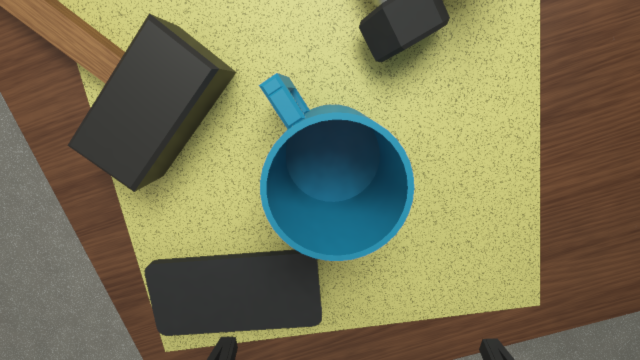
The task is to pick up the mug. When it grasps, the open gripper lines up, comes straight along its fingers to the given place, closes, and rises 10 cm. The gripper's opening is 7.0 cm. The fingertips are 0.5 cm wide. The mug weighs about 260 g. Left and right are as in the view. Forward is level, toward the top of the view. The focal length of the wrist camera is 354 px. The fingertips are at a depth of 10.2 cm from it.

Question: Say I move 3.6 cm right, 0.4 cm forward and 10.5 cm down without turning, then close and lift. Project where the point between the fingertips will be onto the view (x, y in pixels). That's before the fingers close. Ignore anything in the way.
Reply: (404, 209)

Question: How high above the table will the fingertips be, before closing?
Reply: 9.2 cm

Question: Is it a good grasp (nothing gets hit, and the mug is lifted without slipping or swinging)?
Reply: Yes.

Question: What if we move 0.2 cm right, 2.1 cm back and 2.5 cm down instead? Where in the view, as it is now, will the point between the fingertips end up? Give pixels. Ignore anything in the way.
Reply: (355, 345)

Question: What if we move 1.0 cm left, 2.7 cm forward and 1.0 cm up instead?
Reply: (321, 277)

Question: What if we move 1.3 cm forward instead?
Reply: (359, 303)
